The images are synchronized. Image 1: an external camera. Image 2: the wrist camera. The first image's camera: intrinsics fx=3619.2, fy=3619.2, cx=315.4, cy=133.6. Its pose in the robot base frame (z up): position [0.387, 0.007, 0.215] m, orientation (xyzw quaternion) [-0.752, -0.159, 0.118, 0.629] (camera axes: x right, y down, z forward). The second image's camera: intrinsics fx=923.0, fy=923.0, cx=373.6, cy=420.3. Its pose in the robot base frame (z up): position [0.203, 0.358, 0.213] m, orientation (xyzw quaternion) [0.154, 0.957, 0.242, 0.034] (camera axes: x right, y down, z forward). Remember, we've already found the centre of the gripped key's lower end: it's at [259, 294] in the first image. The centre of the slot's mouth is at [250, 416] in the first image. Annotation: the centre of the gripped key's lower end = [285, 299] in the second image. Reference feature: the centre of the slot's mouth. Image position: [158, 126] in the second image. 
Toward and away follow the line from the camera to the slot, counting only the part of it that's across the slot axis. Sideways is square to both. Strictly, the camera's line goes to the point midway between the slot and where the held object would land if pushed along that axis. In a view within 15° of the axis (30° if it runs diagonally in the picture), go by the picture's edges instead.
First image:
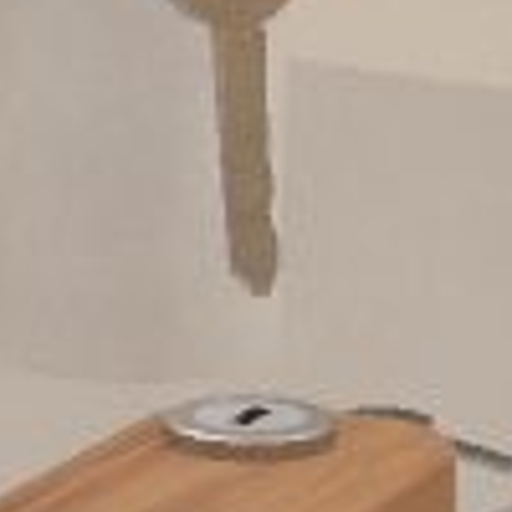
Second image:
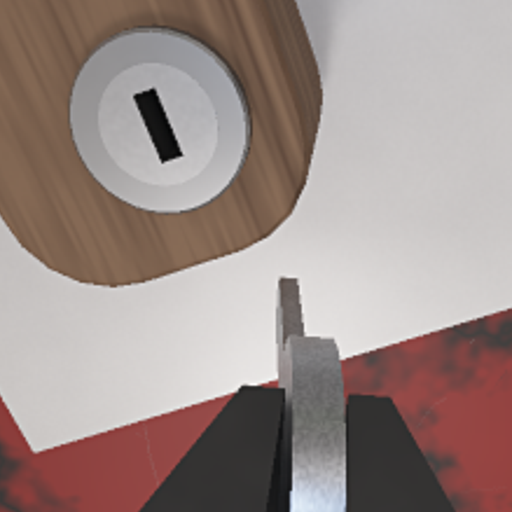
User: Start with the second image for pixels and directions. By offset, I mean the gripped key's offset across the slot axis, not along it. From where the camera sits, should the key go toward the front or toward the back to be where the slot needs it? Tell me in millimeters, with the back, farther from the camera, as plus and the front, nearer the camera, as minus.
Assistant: -7.6 mm
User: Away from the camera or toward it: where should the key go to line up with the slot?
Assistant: Toward it
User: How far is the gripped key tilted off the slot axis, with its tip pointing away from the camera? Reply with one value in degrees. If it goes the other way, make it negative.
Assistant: 5
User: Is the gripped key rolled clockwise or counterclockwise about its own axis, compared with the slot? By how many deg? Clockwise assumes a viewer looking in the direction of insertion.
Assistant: clockwise, 24 degrees
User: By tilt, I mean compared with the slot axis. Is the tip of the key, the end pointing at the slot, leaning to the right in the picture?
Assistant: No
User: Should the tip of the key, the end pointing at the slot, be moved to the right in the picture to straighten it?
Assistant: Yes
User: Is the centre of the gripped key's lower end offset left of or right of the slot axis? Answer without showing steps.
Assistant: right
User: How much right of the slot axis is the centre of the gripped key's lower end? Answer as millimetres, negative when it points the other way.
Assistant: 20.0
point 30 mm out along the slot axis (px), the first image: [255, 154]
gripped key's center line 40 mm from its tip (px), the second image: [300, 487]
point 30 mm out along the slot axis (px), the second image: [84, 198]
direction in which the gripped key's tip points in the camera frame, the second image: [-0.11, -0.44, 0.89]
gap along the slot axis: 9.1 mm
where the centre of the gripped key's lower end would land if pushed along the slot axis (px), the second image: [291, 271]
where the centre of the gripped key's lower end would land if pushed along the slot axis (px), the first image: [257, 369]
